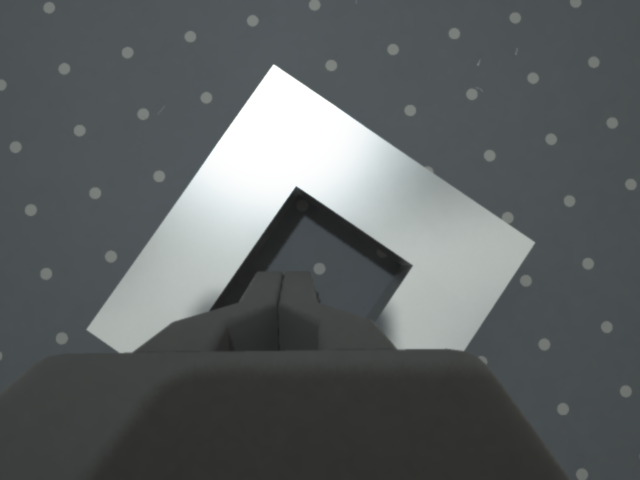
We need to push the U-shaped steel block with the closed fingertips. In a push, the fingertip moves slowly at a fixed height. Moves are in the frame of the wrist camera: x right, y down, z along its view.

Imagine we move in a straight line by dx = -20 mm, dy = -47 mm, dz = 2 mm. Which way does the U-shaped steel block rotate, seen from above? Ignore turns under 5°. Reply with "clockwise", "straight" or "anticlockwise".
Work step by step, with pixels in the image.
The push goes from (284, 305) to (225, 164).
In the image, it goes mostly up.
The center of mass is at (324, 267).
The push's line passes left of the center of mass.
Pushing up, left of the center of mass, turns it clockwise.
Answer: clockwise
